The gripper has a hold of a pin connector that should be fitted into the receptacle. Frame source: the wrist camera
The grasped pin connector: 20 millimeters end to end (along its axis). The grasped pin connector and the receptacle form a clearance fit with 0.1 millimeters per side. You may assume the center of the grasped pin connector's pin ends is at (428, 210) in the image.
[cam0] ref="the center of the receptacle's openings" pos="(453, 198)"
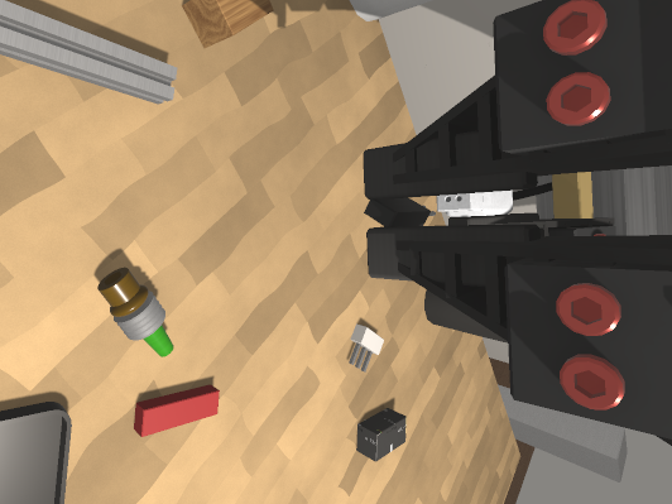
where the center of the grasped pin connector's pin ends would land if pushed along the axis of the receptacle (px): (454, 209)
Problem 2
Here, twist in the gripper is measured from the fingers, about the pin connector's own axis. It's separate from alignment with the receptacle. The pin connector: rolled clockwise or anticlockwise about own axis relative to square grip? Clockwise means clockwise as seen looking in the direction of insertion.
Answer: clockwise
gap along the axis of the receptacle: 14.2 mm
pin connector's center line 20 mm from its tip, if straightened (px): (380, 212)
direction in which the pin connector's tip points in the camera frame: [0.71, -0.03, 0.70]
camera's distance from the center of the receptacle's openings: 11.0 cm
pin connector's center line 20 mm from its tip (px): (380, 212)
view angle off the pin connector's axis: 25°
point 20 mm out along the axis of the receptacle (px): (414, 198)
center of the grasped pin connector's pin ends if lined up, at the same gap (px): (427, 198)
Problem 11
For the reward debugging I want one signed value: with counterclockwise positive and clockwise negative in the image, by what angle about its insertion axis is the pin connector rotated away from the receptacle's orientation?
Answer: -32°
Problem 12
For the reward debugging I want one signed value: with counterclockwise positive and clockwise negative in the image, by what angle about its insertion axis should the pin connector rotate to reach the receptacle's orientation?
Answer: 32°
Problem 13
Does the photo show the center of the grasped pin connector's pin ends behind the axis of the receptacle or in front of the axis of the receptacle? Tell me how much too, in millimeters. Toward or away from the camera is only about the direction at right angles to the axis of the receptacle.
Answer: in front, 0.3 mm
